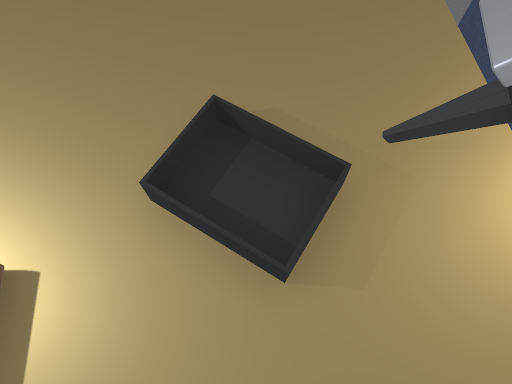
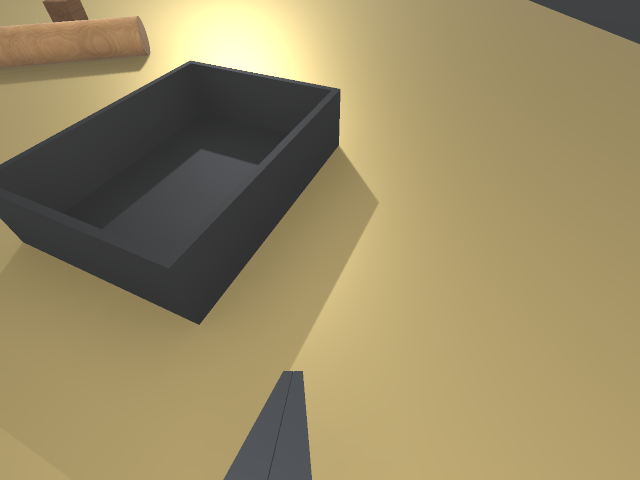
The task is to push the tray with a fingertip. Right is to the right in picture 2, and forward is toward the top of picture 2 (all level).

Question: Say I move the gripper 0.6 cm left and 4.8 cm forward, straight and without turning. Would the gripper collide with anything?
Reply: No.

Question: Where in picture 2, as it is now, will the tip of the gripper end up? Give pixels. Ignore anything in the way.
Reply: (285, 266)

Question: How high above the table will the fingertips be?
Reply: 2.2 cm

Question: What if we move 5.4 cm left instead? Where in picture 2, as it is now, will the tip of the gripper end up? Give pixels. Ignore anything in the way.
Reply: (116, 392)

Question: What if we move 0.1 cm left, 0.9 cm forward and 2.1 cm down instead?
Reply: (296, 386)

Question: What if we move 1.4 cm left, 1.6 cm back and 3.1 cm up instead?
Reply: (214, 417)

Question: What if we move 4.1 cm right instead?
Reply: (429, 390)

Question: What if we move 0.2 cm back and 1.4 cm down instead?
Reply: (296, 413)

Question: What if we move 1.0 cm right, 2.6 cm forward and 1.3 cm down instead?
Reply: (324, 334)
